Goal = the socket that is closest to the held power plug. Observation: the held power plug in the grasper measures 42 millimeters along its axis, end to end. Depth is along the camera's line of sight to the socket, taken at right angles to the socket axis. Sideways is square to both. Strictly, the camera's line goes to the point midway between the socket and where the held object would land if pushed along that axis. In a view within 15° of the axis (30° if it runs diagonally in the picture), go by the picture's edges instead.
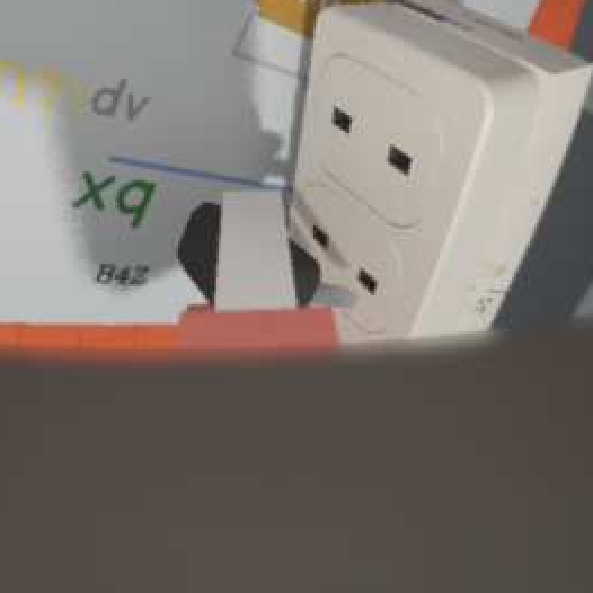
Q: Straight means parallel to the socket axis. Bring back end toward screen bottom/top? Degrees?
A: Toward screen bottom, 24°

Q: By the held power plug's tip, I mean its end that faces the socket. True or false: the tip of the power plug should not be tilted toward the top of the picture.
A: False

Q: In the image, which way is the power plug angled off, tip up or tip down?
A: Tip down

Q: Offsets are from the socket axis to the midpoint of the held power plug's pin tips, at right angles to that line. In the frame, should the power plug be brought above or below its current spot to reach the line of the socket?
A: Above

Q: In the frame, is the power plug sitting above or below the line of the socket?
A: Below

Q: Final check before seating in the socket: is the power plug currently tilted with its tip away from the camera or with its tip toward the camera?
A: It is tilted with its tip 14° away from the camera.

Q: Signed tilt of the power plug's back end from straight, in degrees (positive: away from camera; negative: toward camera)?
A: -14°

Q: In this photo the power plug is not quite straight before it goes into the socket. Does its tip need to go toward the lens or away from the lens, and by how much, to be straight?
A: Toward the lens, 14°

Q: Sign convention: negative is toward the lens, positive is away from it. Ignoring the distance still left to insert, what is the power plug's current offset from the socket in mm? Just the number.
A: 5.6

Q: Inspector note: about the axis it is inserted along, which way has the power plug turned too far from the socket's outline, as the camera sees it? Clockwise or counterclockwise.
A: counterclockwise

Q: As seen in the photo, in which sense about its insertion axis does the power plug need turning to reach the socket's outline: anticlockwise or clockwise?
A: clockwise
